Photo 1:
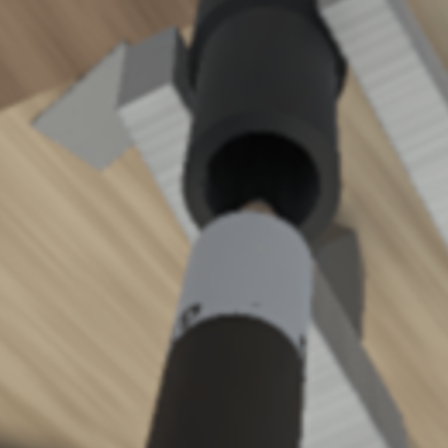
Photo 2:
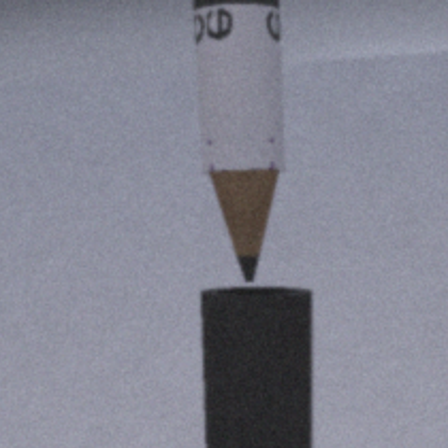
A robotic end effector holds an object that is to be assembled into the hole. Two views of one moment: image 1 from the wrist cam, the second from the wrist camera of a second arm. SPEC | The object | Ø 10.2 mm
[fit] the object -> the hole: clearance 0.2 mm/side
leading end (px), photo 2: (249, 282)
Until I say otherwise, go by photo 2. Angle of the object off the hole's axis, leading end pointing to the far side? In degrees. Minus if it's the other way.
-1
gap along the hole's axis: 1.2 mm
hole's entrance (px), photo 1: (261, 185)
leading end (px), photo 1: (259, 205)
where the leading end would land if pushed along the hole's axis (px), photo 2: (249, 292)
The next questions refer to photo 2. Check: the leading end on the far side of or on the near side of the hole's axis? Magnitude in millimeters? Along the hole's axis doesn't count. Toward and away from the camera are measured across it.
1.1 mm to the near side
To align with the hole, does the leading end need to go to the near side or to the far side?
far side
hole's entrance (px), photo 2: (256, 291)
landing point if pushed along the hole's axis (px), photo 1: (259, 199)
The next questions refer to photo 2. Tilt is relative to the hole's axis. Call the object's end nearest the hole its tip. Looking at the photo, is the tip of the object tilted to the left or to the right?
To the right.
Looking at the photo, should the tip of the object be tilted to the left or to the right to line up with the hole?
To the left.
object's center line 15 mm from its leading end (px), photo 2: (243, 157)
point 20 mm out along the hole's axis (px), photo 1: (256, 284)
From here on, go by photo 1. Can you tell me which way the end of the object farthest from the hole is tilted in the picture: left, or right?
Left
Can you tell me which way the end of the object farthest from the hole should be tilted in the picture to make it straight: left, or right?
Right
